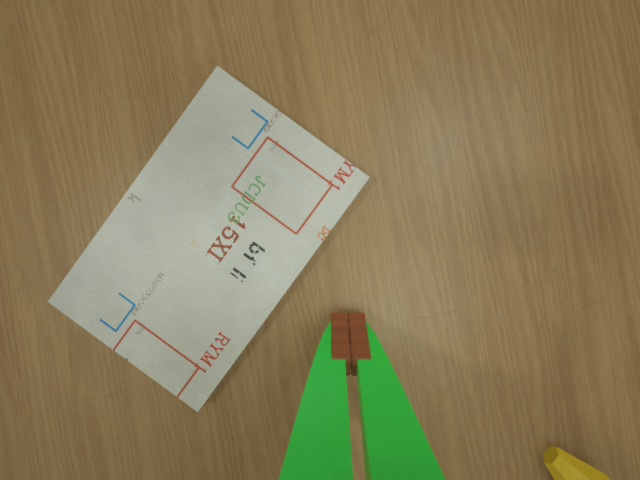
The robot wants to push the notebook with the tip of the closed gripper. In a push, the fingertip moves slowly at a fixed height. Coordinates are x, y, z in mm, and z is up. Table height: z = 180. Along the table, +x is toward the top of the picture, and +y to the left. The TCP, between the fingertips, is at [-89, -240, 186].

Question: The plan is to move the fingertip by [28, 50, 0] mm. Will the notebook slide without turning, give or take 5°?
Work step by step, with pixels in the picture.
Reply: The push goes from [347, 320] to [241, 261].
In the picture, it goes mostly left.
The center of mass is at [210, 239].
The push's line passes through the center of mass.
Pushing left, through the center of mass, slides it with almost no turn.
Answer: Yes.

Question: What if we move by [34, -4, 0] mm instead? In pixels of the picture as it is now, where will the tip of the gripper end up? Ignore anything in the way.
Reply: [356, 248]

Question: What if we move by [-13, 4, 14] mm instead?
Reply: [339, 355]

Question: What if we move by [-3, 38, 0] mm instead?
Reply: [267, 325]

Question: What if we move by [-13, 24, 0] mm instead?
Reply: [295, 348]
